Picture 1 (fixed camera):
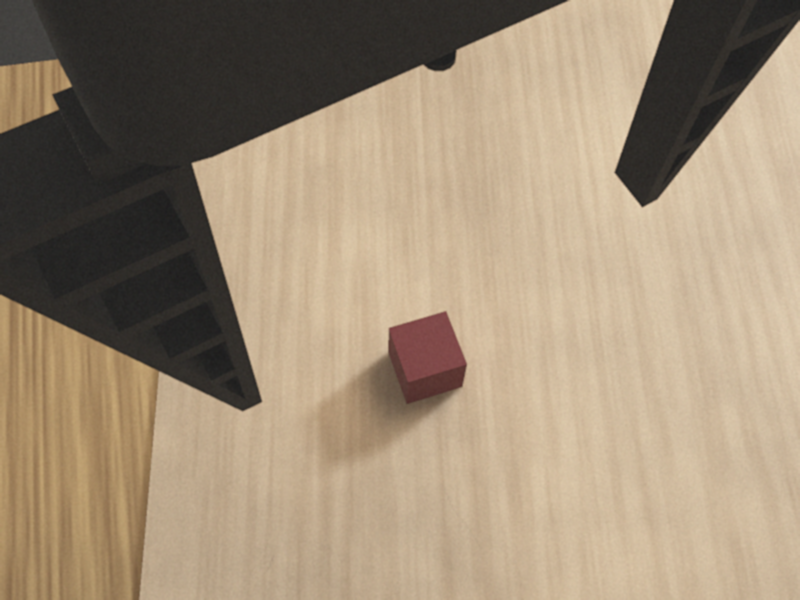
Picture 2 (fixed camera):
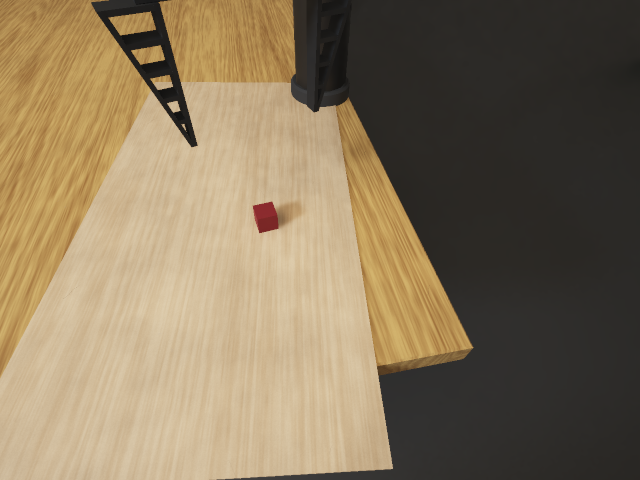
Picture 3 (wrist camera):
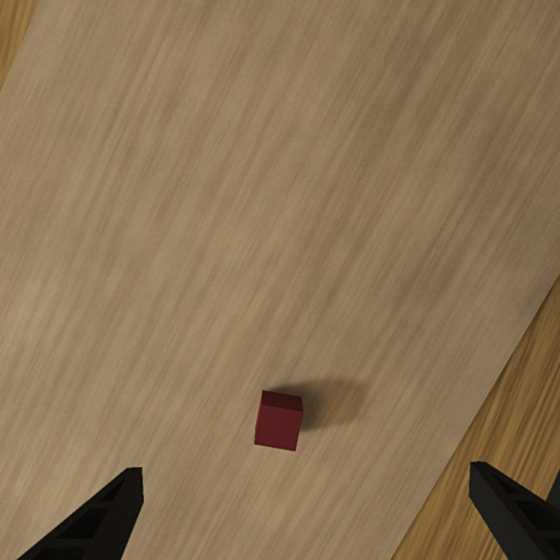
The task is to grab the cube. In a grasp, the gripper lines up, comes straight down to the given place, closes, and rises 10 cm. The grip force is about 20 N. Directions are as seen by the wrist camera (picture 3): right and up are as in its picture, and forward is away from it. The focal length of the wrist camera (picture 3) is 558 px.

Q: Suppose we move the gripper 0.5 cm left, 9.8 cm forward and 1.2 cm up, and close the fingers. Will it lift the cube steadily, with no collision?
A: No

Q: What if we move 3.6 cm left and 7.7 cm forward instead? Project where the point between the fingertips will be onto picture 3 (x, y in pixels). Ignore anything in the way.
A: [220, 421]

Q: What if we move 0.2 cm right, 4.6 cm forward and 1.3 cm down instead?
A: [307, 472]

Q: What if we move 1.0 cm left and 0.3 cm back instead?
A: [276, 484]

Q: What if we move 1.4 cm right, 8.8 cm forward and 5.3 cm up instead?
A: [326, 305]
